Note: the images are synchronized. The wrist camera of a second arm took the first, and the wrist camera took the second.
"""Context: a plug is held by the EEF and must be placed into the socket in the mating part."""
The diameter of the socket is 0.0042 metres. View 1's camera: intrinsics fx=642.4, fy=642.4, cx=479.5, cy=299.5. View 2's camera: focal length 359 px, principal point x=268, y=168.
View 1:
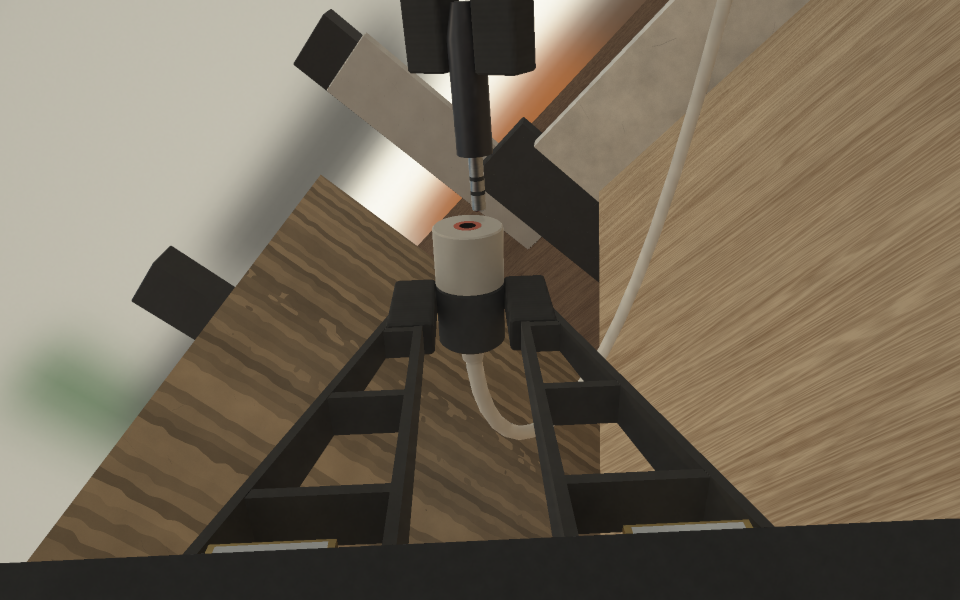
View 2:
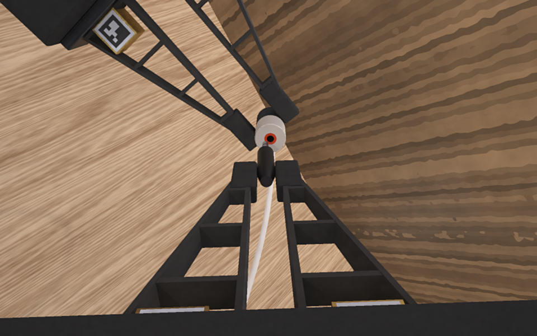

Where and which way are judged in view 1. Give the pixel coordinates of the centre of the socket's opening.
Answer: x=467, y=225

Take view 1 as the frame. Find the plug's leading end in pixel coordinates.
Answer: x=479, y=210

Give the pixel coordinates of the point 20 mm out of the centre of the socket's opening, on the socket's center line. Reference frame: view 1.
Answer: x=464, y=144

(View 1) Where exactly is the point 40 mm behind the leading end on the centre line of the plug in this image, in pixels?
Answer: x=465, y=33

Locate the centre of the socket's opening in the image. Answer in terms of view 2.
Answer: x=270, y=138

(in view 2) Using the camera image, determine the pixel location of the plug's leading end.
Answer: x=265, y=143

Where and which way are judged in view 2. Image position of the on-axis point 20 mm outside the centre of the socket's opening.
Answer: x=270, y=153

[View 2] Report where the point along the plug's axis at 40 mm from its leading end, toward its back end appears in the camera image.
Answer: x=266, y=175

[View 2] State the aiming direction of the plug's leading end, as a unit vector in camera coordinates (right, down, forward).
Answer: [-0.02, -0.42, 0.91]

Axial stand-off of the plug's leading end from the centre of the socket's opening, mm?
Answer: 4 mm

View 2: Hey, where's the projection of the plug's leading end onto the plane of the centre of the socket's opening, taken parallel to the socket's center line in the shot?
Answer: x=265, y=140

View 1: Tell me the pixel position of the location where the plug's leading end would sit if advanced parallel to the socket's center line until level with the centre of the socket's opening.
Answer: x=479, y=226

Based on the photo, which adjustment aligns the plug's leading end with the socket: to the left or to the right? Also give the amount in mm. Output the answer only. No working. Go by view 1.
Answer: left, 3 mm

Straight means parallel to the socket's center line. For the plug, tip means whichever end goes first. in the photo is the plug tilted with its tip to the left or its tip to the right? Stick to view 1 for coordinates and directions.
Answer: right

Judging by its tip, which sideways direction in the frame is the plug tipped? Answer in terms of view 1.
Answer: Right

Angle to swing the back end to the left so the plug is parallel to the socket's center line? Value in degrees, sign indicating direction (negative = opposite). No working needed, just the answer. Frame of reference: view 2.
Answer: 1
